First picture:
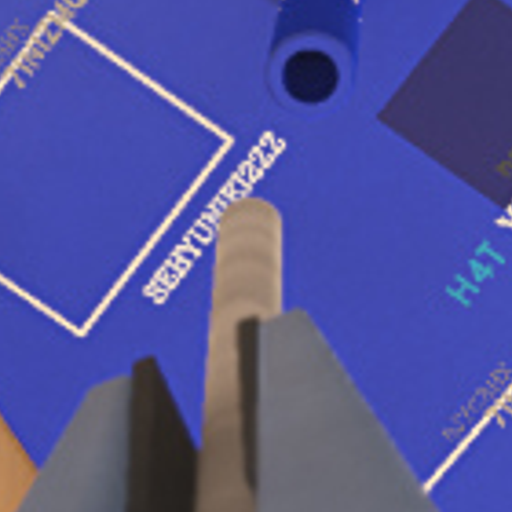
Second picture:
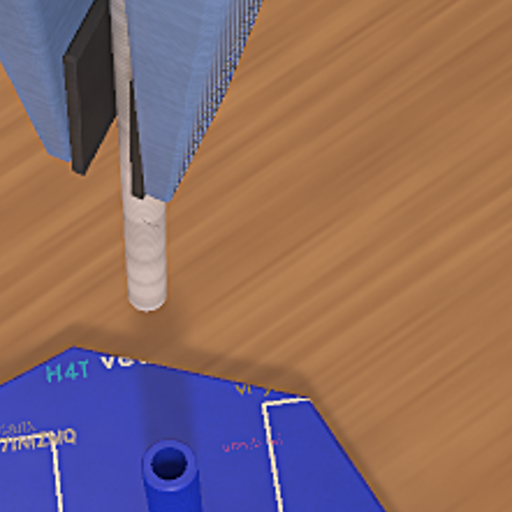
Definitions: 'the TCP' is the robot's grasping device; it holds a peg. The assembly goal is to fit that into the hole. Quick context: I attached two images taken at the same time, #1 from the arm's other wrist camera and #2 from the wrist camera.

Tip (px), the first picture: (250, 227)
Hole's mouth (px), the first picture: (310, 76)
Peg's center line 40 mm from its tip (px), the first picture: (240, 472)
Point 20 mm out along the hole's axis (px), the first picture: (299, 145)
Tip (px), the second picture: (147, 293)
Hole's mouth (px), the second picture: (169, 463)
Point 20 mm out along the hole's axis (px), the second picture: (160, 405)
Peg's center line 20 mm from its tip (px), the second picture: (144, 206)
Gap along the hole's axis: 4.5 cm
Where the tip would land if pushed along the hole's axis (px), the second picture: (168, 444)
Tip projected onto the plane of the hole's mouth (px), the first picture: (284, 55)
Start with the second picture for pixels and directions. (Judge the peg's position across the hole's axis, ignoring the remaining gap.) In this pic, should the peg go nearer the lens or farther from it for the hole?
Nearer
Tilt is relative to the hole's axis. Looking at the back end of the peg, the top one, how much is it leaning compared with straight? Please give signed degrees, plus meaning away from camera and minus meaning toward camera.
-2°
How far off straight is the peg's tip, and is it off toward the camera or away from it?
2°, away from the camera
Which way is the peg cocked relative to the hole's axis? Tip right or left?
Left
